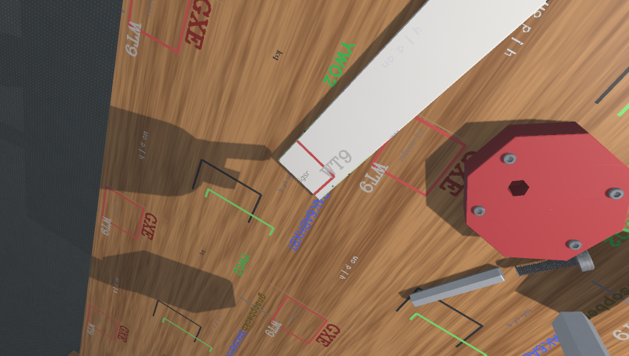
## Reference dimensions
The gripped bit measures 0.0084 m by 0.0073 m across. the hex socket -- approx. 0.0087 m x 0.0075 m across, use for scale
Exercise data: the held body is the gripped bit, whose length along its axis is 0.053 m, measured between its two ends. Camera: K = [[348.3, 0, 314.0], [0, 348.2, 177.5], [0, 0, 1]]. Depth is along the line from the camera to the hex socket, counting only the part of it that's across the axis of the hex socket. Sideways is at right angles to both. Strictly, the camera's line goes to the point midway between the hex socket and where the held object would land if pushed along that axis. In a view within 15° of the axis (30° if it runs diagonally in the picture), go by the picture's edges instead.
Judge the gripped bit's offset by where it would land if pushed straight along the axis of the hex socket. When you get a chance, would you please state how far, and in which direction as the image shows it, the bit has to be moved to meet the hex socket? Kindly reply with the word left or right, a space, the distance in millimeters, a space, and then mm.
right 1.4 mm
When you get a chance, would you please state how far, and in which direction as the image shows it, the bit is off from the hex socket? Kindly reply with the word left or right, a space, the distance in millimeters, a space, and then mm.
left 1.4 mm
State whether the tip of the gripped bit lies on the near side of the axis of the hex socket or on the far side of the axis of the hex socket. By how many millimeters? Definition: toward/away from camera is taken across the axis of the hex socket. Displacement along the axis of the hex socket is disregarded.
4.1 mm to the near side
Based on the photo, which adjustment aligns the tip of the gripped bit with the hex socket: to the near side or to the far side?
Far side
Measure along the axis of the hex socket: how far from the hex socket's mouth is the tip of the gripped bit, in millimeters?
78.4 mm
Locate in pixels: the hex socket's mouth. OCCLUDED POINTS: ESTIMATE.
(518, 188)
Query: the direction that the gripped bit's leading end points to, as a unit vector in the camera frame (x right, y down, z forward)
[0.27, -0.41, 0.87]
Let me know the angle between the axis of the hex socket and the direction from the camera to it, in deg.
29
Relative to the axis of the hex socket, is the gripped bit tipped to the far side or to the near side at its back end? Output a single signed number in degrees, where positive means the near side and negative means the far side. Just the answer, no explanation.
0
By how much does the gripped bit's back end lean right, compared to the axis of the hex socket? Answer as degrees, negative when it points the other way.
2
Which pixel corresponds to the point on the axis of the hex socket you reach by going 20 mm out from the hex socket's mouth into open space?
(528, 211)
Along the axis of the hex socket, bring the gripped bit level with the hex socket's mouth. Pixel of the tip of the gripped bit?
(511, 181)
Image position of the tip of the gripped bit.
(570, 321)
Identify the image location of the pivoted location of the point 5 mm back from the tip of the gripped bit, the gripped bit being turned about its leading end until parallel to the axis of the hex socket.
(577, 338)
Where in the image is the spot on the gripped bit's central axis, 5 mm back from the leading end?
(578, 338)
